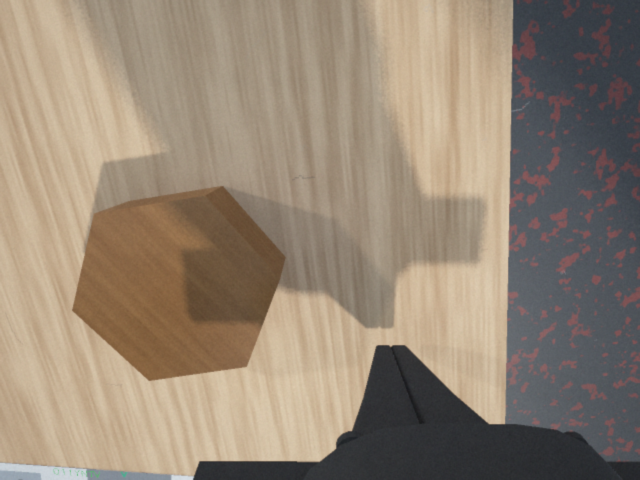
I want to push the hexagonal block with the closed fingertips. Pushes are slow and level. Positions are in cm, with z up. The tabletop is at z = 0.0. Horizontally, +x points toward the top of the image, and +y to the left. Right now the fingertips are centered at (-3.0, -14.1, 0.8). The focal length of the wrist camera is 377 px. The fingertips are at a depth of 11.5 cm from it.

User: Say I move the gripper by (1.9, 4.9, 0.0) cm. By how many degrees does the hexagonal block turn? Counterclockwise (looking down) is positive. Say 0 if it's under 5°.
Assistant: 0
